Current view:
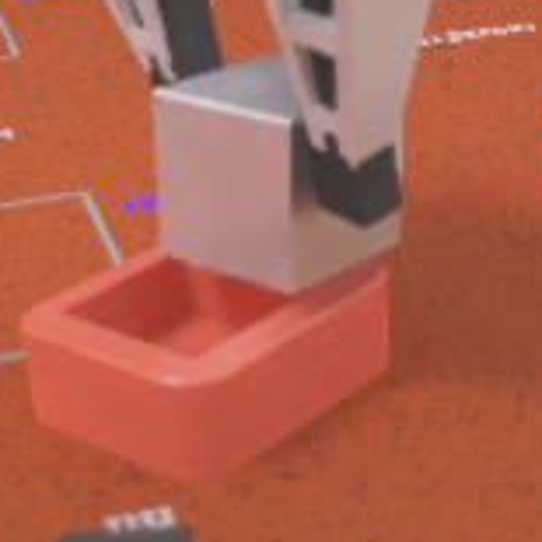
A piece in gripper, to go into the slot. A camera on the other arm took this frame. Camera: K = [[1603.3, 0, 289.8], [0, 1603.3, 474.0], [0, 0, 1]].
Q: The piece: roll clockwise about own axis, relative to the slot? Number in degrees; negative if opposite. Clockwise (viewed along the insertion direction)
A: 0
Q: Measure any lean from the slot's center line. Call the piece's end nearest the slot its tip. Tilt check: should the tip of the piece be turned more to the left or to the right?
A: right
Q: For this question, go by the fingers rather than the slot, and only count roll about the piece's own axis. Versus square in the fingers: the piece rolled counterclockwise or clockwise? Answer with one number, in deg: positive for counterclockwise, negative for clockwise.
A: 12
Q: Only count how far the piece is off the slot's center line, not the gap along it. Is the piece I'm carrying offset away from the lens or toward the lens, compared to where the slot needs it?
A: It's offset away from the lens.
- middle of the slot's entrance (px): [187, 300]
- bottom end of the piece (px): [280, 251]
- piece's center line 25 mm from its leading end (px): [278, 94]
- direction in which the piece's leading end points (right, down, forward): [0.01, 0.87, 0.48]
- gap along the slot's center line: 2.8 mm
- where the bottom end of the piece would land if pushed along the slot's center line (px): [281, 267]
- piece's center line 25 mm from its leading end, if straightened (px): [271, 97]
